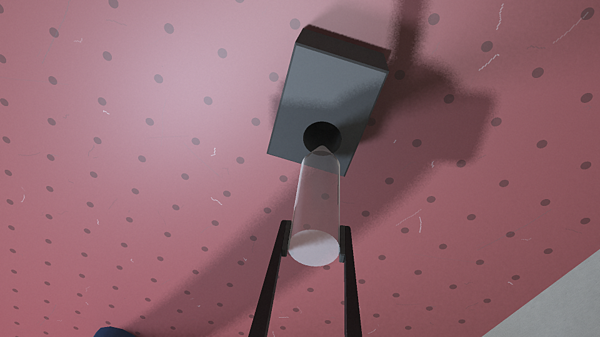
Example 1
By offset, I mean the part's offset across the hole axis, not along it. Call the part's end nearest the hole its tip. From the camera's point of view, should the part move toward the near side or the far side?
Toward the near side.
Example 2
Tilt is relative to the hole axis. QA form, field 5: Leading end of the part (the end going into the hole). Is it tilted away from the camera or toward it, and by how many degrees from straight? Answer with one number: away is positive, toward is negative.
-2°
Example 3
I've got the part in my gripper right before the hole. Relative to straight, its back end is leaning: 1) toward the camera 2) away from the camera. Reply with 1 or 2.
2
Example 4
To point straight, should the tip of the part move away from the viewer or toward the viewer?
away
